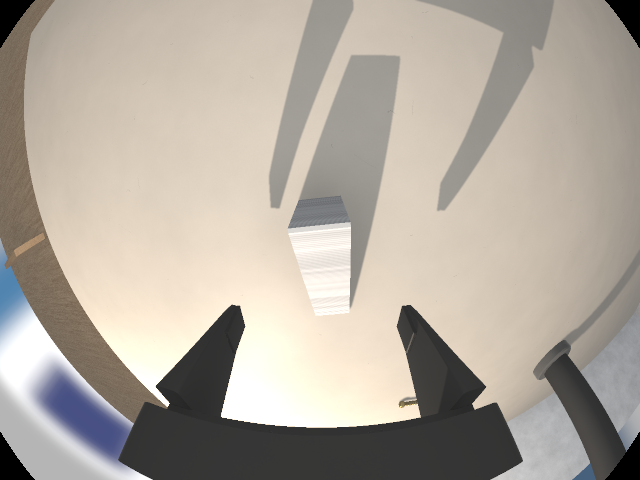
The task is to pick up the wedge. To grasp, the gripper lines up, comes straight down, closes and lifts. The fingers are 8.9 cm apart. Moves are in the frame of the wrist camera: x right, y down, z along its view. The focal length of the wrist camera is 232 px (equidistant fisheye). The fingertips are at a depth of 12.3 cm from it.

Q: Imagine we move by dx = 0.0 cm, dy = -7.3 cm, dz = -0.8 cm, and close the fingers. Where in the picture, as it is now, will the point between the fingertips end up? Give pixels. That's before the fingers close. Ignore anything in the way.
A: [320, 181]

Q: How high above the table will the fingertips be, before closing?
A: 1.7 cm

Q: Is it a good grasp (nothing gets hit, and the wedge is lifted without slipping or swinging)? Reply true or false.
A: true

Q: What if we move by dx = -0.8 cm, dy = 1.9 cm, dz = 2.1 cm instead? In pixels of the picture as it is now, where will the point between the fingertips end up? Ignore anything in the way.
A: [307, 335]

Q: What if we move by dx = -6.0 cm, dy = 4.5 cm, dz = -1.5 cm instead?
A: [218, 389]

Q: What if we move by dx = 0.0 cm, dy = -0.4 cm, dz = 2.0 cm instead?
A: [320, 302]

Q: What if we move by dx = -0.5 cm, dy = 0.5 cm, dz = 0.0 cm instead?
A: [311, 327]
